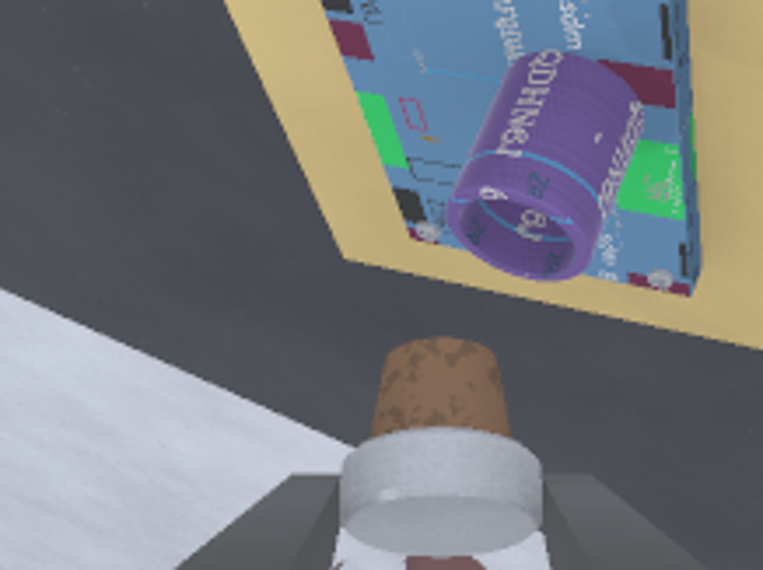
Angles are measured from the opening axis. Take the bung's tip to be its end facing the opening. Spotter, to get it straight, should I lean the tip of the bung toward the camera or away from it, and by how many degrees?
Toward the camera, 4°
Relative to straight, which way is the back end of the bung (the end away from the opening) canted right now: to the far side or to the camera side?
Camera side
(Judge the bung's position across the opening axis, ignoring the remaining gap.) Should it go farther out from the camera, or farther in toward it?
Farther out from the camera, 15 mm.
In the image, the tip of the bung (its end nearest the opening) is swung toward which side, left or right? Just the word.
left
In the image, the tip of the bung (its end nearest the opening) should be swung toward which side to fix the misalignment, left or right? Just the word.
right
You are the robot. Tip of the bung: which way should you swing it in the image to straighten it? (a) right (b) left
a
